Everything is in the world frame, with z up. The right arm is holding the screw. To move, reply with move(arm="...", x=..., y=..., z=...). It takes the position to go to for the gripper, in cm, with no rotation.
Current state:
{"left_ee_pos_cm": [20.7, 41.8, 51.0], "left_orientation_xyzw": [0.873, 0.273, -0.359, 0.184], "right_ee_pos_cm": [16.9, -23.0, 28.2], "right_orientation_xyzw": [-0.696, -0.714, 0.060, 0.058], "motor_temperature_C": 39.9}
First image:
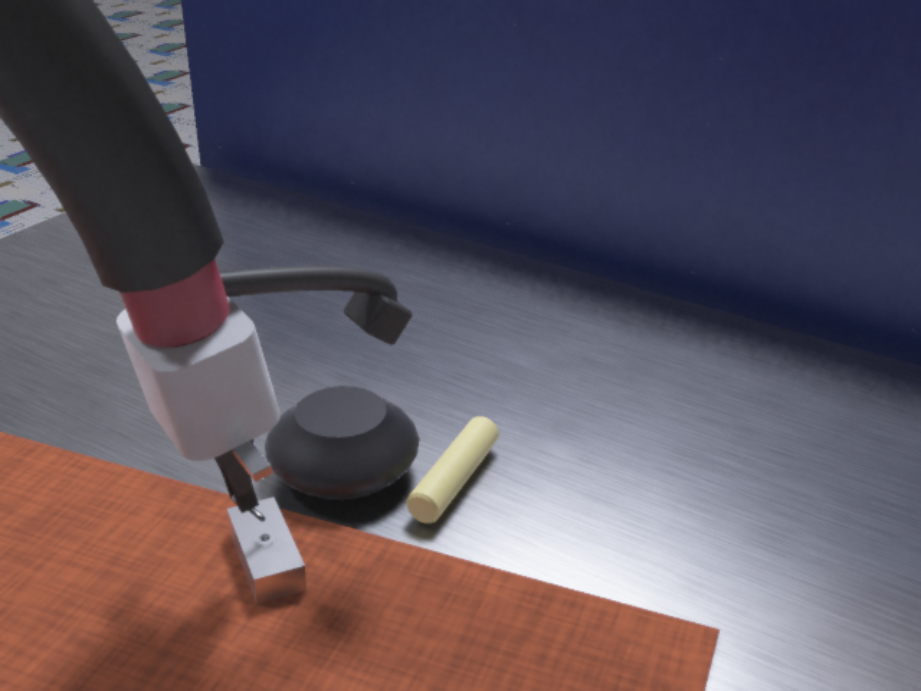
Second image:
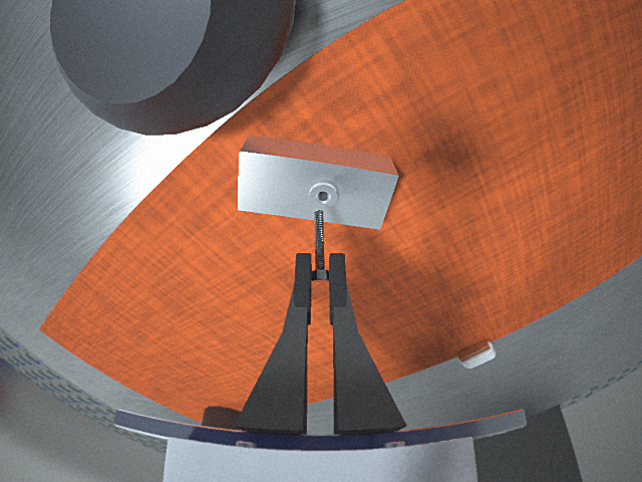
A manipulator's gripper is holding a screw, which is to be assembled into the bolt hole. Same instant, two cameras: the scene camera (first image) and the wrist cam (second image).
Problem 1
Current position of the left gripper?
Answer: [20.7, 41.8, 51.0]
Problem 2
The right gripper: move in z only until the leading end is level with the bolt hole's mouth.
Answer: move(arm="right", x=16.9, y=-23.0, z=26.9)
